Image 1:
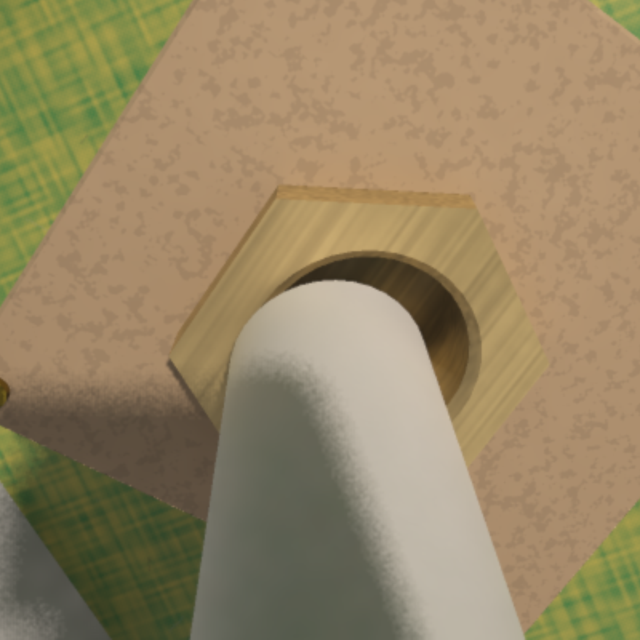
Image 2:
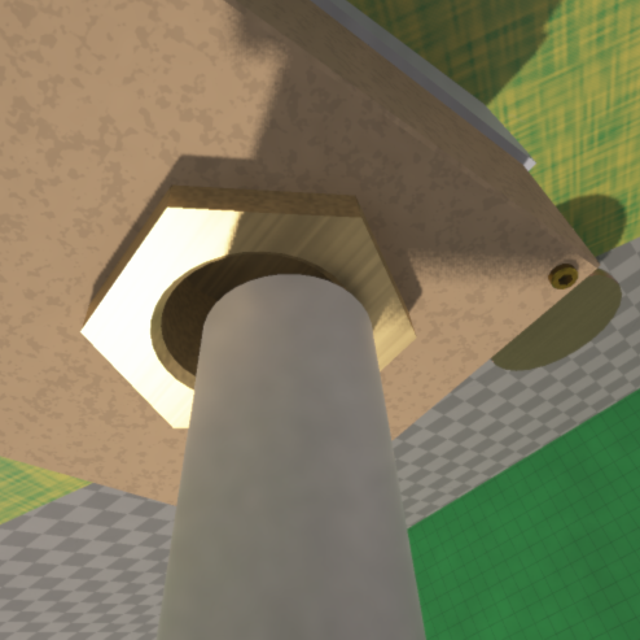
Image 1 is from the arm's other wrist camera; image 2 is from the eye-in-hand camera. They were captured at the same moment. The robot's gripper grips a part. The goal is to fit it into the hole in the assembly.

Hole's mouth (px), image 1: (365, 360)
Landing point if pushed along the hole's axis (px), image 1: (329, 363)
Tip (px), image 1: (329, 370)
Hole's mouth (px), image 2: (256, 334)
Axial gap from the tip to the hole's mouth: 2 mm
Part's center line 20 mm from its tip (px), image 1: (338, 459)
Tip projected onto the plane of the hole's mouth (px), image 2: (287, 332)
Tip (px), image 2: (288, 340)
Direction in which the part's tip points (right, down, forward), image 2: [-0.06, -0.59, 0.80]
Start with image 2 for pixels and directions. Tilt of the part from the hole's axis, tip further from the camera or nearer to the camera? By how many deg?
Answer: 0 degrees
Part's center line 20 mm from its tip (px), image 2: (289, 440)
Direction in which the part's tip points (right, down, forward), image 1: [-0.16, -0.27, 0.95]
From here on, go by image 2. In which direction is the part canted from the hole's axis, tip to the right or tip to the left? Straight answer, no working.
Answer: Right
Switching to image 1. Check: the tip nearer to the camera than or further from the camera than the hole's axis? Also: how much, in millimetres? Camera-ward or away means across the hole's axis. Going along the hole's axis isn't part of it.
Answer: 0 mm
